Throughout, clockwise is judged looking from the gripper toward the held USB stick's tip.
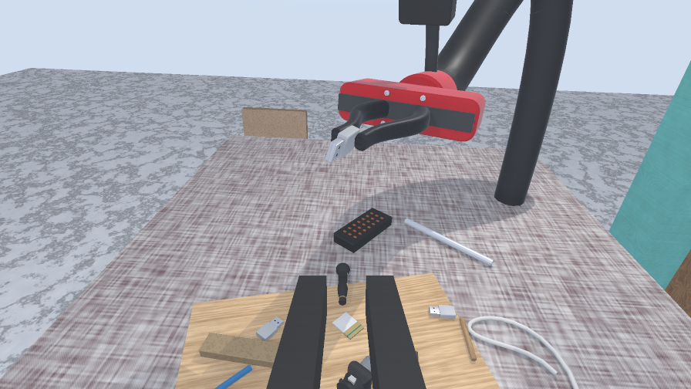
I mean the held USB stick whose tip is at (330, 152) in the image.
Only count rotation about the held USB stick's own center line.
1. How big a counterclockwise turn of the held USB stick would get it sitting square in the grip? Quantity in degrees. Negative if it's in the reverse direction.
-16

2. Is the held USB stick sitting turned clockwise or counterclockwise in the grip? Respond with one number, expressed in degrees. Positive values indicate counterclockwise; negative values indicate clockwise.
+16
